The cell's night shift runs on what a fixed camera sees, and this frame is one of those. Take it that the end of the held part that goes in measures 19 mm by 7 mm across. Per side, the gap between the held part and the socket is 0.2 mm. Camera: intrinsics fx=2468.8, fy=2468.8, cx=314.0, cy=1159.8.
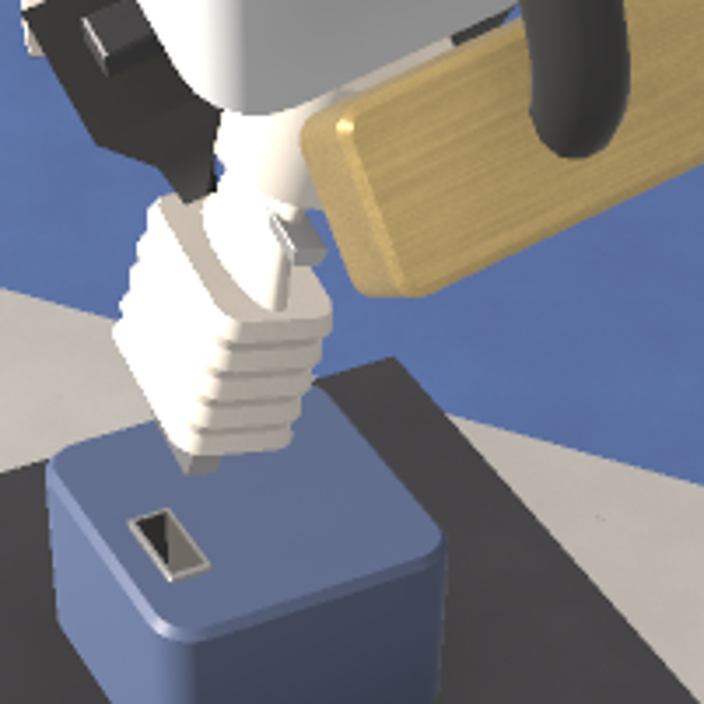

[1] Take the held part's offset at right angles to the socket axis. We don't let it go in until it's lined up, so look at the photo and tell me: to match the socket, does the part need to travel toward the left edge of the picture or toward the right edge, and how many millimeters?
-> Toward the left edge, 3.6 mm
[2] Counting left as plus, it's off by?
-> -3.6 mm
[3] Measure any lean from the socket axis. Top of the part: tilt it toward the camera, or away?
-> Away
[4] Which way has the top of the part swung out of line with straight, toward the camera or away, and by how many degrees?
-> Toward the camera, 4°
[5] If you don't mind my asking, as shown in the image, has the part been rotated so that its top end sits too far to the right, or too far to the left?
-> Its top end sits 16° too far to the right.
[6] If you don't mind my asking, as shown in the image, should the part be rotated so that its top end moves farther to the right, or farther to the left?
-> Its top end should move 16° farther to the left.
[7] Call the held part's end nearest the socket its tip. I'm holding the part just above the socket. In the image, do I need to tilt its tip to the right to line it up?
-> Yes
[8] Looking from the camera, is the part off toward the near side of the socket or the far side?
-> Near side
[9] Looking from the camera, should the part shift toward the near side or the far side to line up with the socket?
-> Far side
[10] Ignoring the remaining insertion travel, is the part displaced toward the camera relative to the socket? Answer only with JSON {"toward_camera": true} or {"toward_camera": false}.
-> {"toward_camera": true}
